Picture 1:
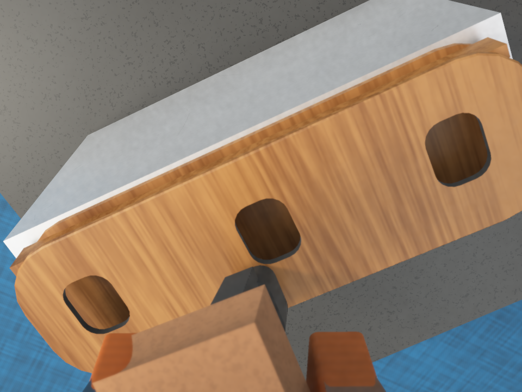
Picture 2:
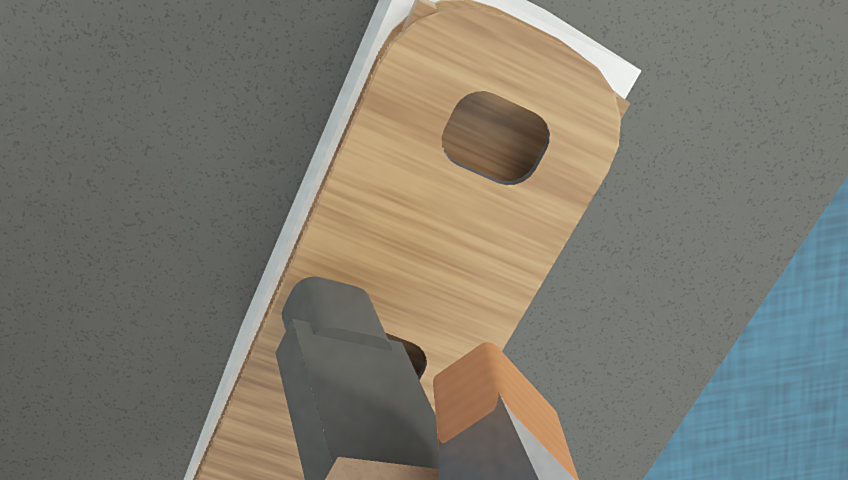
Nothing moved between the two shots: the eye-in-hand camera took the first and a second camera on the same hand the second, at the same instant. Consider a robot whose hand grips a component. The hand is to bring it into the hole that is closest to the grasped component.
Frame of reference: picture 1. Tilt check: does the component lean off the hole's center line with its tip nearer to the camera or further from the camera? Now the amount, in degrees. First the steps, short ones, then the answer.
Tip at (260, 295)
30 mm back along its center line: (246, 346)
If it were straight, that would be at (266, 387)
The difference has a component of 36.4 px nearer to the camera
At about 4.18 px/mm, that's 36.4 / 4.18 = 8.7 mm
Its tail end leans asin(8.7 / 30) = 17° that way, so its tip points further from the camera
Final answer: 17° further
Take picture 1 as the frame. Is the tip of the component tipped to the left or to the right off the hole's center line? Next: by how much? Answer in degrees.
6° right
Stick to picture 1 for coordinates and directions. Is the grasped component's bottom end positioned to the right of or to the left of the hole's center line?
Left
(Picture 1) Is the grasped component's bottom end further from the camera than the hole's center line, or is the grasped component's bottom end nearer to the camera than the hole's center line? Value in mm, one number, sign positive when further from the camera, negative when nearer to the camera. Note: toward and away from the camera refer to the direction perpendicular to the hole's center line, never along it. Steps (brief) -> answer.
Picture 1: tip at (260, 295), hole at (268, 232)
Picture 2: tip at (325, 305), hole at (379, 363)
Let g be the gap along the axis, d the offset away from picture 1's camera, and s the offset to the right in picture 1
s ≈ -3.2 mm
In picture 1 it looks 14.7 mm out along the axis: 0.48 g + 0.88 d + 0.02 s = 14.7
In picture 2 it looks -9.4 mm out along the axis: 0.55 g - 0.56 d + 0.62 s = -9.4
Solving: g = 2.3 mm, d = 15.5 mm
Final answer: 15.5
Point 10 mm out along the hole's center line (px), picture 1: (270, 254)
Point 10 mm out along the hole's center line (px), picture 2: (378, 396)
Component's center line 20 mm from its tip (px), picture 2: (353, 384)
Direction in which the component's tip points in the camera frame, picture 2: [-0.31, -0.51, 0.80]
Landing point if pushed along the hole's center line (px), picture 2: (327, 299)
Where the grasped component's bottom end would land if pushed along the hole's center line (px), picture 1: (260, 289)
